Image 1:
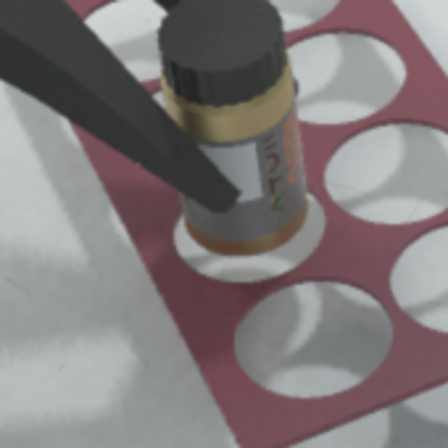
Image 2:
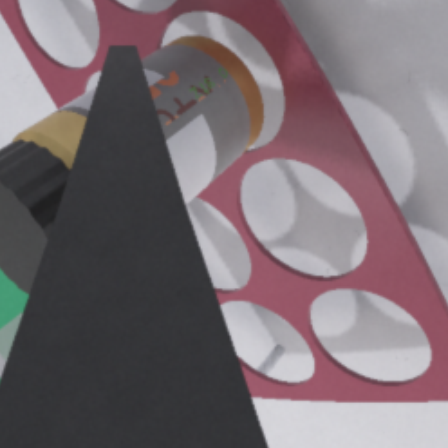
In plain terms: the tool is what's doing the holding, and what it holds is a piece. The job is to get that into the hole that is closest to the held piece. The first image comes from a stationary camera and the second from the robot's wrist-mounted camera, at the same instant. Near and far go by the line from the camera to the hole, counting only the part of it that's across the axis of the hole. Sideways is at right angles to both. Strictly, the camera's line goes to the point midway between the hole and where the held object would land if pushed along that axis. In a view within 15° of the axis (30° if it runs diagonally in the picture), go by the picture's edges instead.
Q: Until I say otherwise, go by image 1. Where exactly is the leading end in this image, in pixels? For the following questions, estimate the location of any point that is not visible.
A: [246, 216]

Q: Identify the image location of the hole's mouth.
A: [249, 225]

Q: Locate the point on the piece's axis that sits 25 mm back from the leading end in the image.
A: [237, 150]

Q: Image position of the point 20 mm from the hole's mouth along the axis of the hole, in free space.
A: [241, 172]

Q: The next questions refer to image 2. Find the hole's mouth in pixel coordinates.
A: [215, 85]

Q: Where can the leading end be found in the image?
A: [212, 93]

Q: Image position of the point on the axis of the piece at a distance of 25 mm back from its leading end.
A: [150, 139]

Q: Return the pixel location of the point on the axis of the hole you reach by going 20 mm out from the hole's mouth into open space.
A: [168, 120]

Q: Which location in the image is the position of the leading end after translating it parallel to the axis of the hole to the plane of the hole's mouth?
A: [218, 88]

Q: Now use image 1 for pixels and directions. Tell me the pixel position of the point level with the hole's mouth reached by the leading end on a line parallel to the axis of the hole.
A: [247, 223]

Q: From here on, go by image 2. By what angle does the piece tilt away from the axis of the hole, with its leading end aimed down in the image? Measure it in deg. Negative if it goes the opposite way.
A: 0

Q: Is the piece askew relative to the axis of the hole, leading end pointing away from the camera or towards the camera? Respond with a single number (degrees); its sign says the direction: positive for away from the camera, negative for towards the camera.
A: 0
